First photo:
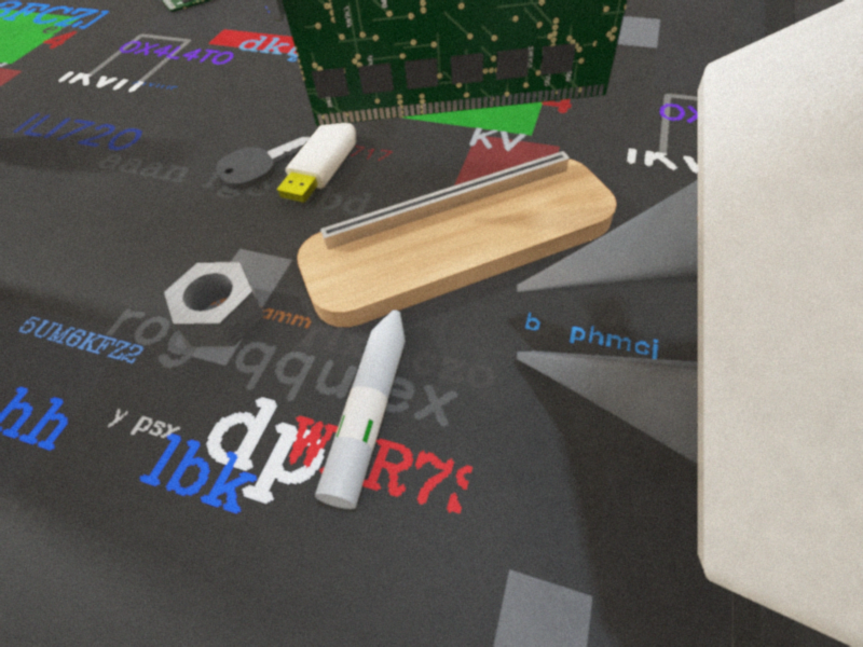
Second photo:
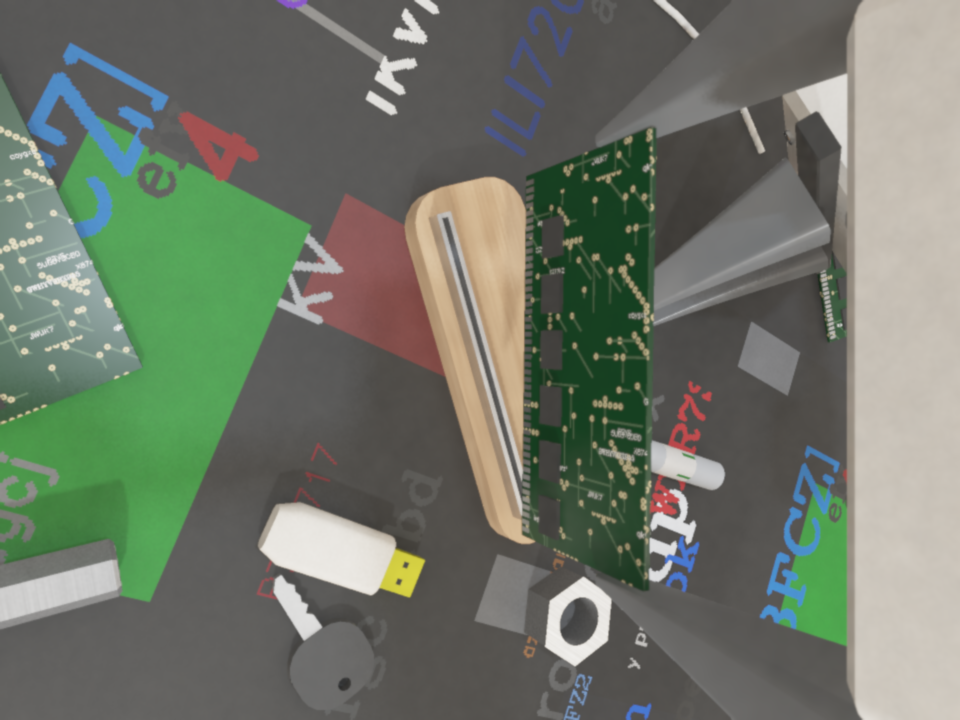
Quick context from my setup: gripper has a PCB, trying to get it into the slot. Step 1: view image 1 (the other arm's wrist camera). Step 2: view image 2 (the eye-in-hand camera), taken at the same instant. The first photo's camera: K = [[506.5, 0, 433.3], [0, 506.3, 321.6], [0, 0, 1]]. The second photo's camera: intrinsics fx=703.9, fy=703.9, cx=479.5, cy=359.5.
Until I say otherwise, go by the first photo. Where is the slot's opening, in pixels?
(450, 192)
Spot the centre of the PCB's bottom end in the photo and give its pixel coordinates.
(461, 109)
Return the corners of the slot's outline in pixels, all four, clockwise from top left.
(330, 228), (557, 155), (560, 158), (332, 232)
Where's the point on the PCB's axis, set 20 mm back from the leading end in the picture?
(459, 47)
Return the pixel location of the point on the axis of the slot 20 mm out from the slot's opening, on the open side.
(449, 145)
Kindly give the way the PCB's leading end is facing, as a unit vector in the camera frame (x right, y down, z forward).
[0.06, 0.59, 0.80]
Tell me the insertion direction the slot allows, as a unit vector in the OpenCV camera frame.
[0.05, 0.59, 0.81]
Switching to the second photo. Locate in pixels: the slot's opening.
(487, 370)
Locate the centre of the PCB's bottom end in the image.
(525, 356)
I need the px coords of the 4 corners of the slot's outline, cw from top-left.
(443, 224), (449, 223), (528, 507), (523, 509)
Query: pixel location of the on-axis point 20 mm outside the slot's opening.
(522, 372)
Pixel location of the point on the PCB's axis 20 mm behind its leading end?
(569, 358)
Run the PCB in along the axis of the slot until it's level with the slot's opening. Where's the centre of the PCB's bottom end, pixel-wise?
(473, 355)
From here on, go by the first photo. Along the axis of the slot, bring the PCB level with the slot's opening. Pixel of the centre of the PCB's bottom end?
(461, 182)
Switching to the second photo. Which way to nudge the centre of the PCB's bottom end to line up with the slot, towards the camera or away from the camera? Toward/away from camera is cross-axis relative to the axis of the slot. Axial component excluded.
away
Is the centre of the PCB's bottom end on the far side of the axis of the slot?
no
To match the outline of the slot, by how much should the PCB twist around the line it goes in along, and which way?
Anticlockwise, 18°.
